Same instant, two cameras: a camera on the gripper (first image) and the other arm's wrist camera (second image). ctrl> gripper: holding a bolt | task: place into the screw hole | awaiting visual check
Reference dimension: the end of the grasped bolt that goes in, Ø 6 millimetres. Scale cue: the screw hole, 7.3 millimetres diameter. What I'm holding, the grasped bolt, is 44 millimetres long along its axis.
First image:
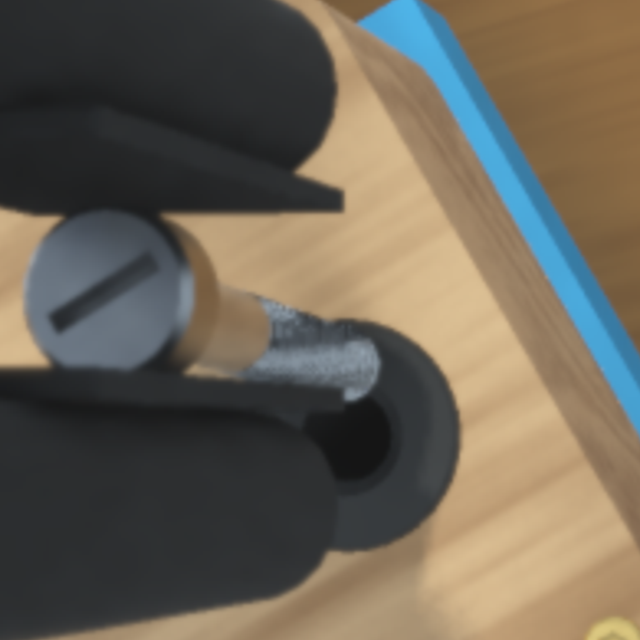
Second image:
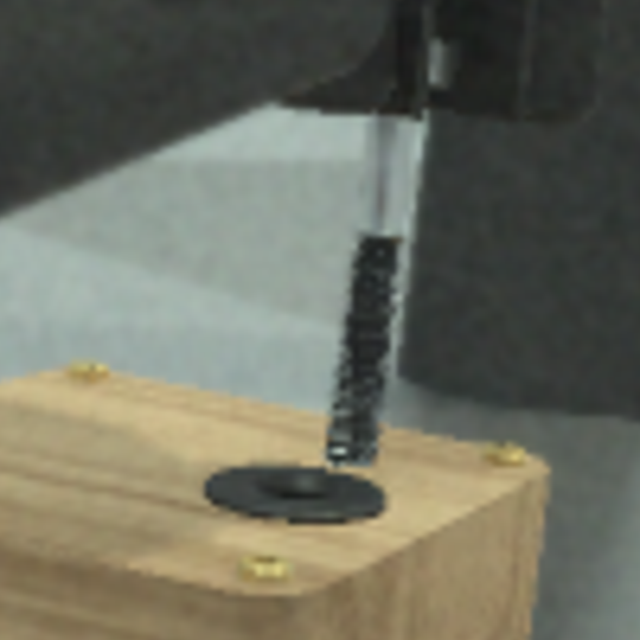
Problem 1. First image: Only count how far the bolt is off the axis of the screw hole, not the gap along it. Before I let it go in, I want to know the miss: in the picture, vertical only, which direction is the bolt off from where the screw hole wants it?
Up
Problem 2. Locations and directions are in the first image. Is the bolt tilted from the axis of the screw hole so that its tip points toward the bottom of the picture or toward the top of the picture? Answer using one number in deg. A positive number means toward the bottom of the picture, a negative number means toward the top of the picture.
4
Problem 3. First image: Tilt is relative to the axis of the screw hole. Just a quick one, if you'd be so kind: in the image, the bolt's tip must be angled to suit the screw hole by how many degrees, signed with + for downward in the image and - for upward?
-4°
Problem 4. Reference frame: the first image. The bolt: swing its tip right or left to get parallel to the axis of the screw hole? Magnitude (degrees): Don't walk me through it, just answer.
Left, 5°
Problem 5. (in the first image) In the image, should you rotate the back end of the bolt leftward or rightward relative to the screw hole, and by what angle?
Rightward, 5°
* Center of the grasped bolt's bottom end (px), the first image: (344, 364)
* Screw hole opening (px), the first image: (342, 435)
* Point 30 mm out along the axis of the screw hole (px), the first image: (231, 432)
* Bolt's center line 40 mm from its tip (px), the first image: (132, 301)
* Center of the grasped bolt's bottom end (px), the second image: (349, 464)
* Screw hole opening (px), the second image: (297, 487)
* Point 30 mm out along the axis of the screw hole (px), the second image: (334, 191)
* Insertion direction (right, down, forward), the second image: [-0.12, 0.99, -0.03]
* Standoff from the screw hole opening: 2.1 mm
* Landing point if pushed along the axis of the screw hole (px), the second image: (346, 485)
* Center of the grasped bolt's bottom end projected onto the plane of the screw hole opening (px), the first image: (351, 365)
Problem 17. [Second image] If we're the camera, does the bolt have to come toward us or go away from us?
toward us
